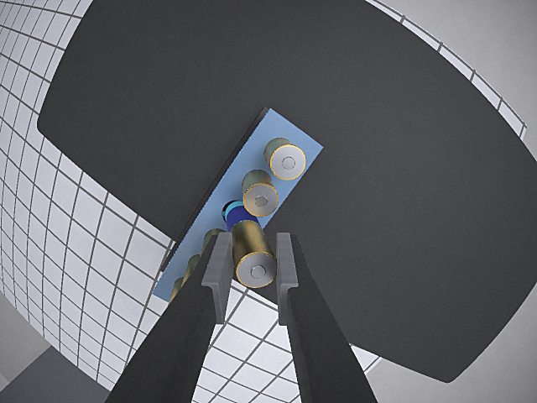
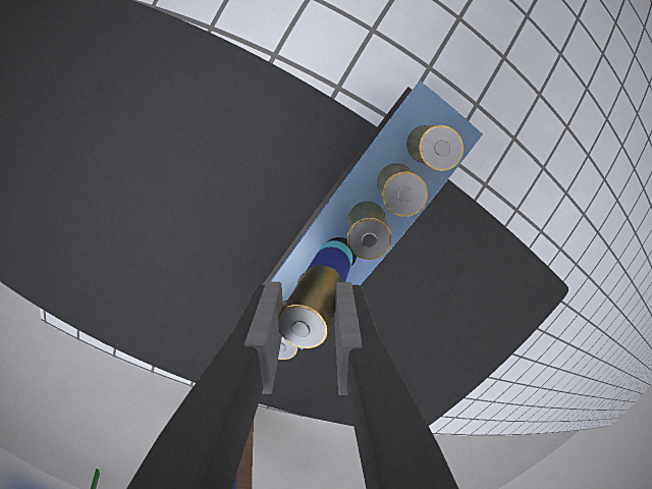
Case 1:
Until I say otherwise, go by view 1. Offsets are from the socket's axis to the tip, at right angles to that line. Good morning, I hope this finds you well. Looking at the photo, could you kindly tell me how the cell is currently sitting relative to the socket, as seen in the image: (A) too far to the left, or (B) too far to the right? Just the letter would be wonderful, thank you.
B

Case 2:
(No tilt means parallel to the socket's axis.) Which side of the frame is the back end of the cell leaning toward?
Right

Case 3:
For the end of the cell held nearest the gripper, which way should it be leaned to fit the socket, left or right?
left

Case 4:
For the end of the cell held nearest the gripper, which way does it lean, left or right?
right
